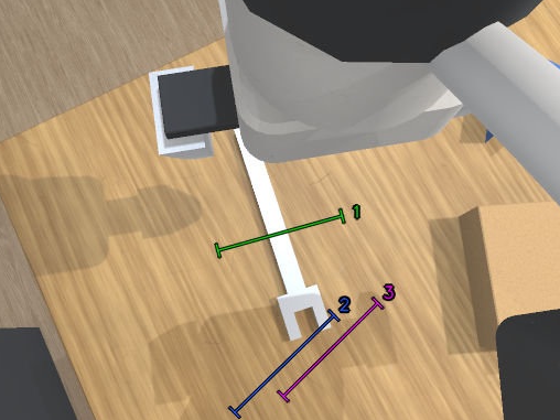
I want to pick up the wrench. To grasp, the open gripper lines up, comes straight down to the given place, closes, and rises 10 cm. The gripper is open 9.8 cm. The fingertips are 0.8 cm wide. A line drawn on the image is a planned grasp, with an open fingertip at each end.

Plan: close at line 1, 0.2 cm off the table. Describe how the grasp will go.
It's held firmly, and lifts cleanly.
